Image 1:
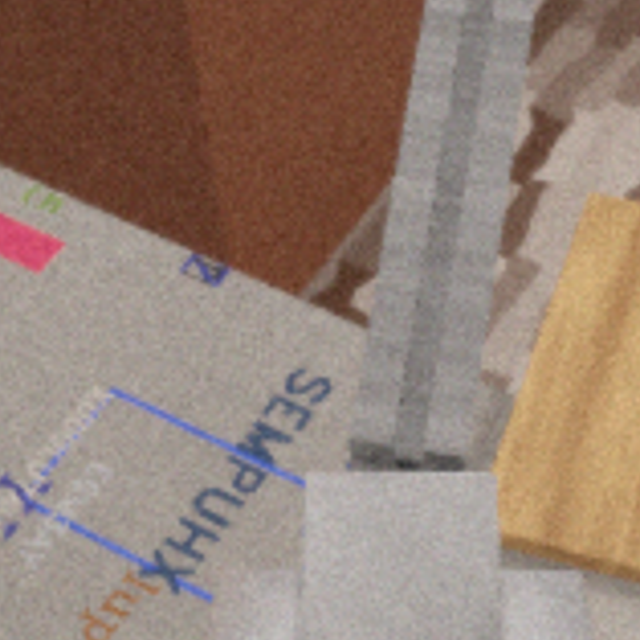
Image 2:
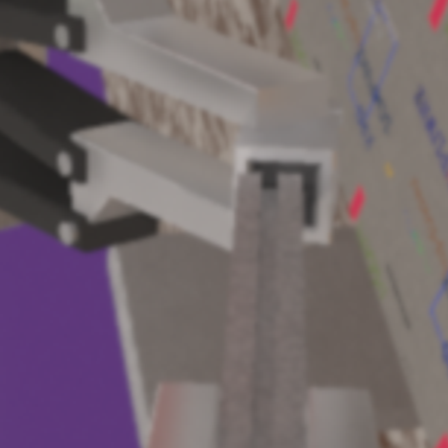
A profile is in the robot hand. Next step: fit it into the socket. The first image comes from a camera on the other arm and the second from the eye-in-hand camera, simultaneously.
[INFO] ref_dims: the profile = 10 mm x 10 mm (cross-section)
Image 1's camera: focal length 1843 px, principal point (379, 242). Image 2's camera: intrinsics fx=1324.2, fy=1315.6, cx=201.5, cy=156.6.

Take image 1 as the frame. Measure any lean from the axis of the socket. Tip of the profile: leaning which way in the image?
Left

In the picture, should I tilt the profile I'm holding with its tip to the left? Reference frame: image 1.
No

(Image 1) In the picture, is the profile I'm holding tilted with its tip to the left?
Yes

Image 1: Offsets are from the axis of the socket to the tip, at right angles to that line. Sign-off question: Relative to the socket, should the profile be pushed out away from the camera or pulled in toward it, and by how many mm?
Out away from the camera, 2.0 mm

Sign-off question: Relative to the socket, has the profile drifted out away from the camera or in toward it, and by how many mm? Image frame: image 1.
In toward the camera, 2.0 mm

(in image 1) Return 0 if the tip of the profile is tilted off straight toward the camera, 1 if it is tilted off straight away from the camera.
0

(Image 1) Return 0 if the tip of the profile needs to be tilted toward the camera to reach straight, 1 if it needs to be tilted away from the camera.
1

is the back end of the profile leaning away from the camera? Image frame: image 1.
yes
